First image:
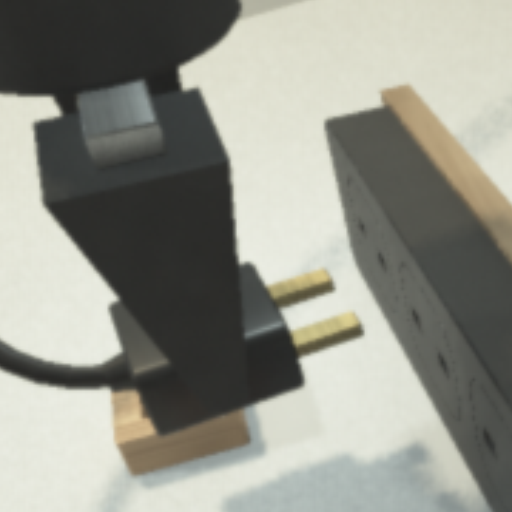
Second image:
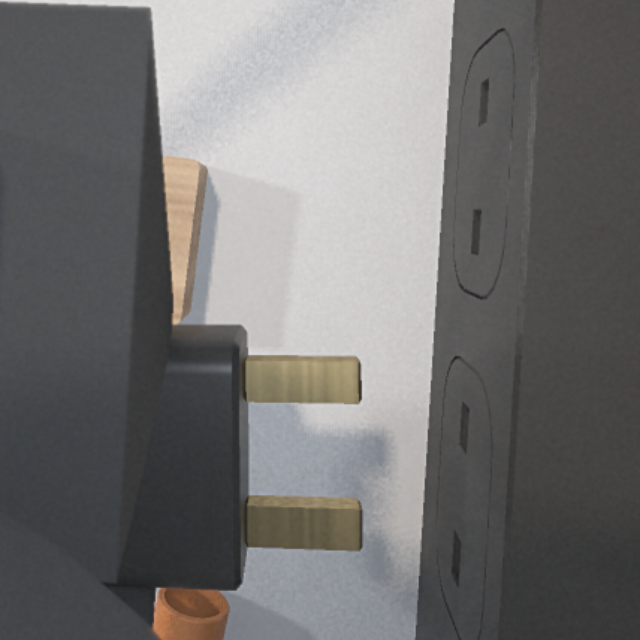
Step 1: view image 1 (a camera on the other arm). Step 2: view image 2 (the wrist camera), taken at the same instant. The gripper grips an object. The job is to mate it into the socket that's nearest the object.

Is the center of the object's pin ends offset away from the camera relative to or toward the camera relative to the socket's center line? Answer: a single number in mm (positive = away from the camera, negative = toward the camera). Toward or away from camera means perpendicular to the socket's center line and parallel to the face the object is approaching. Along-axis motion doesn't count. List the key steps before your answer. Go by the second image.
The second image: tip at x=361, y=452, socket at x=460, y=492
The first image: tip at x=344, y=300, socket at x=429, y=341
Let g be the gap along the axis, d the offset away from the second image's camera, and s the offset downward in the second image
s ≈ -4.6 mm
In the second image it looks 14.2 mm out along the axis: 0.97 g + 0.22 d = 14.2
In the first image it looks -16.5 mm across the axis (down is positive): 0.95 d + 0.32 s = -16.5
Solving: g = 18.2 mm, d = -15.8 mm
Final answer: -15.8
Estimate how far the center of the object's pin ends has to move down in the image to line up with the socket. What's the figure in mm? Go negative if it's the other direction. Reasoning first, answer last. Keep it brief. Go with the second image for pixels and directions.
Tip at x=361, y=452, socket at x=460, y=492
Gap along the axis ≈ 18.2 mm
Pushed straight in, it lands at x=484, y=463
Its miss has a component of 31.2 px up in the image
Scale that way ≈ 6.72 px/mm
Offset = 31.2 / 6.72 = 4.6 mm
Final answer: 4.6
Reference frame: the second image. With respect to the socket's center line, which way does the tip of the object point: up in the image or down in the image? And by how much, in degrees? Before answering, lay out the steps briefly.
Tip at x=361, y=452
30 mm back along its center line: x=165, y=447
If it were straight, that would be at x=166, y=433
The difference has a component of 14.0 px down in the image
At about 6.78 px/mm, that's 14.0 / 6.78 = 2.1 mm
Its rear end leans asin(2.1 / 30) = 4° that way, so its tip points up in the image
Final answer: up, 4°
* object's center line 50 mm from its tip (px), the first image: x=149, y=364
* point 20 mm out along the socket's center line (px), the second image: x=340, y=480
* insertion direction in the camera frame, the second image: [0.99, 0.06, -0.10]
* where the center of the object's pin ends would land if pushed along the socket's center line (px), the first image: x=411, y=281
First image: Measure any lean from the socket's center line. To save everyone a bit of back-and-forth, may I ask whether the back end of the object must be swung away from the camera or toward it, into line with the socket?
Away
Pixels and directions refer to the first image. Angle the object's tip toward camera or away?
toward
